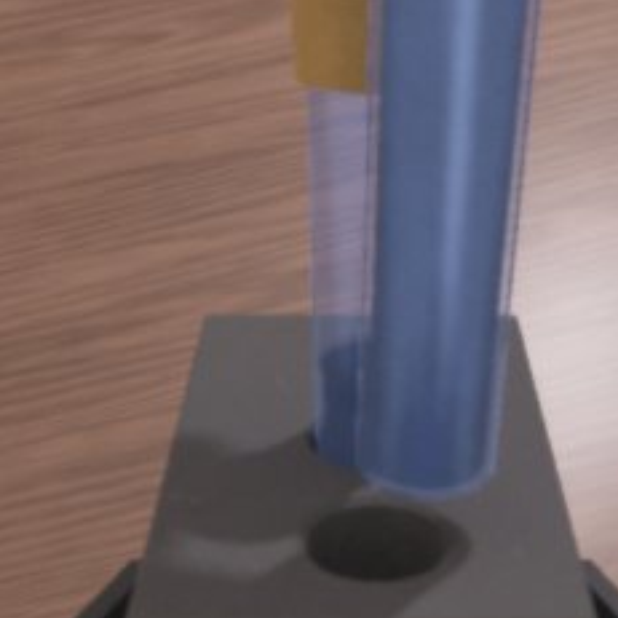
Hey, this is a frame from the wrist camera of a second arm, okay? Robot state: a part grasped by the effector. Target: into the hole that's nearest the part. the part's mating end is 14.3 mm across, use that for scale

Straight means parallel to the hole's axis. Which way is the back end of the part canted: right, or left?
It's canted right.
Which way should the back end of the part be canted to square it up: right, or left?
It should be canted left.
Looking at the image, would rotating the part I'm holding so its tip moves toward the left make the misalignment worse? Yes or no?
Yes
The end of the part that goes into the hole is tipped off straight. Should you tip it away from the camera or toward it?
away
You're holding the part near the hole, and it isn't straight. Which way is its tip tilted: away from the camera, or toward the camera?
toward
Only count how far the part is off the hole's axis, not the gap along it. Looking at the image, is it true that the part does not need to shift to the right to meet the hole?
Yes
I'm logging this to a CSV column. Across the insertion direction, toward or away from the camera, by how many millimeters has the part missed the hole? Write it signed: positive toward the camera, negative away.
-1
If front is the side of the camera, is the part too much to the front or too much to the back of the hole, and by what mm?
Too much to the back, 1 mm.
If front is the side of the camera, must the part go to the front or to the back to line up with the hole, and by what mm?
To the front, 1 mm.
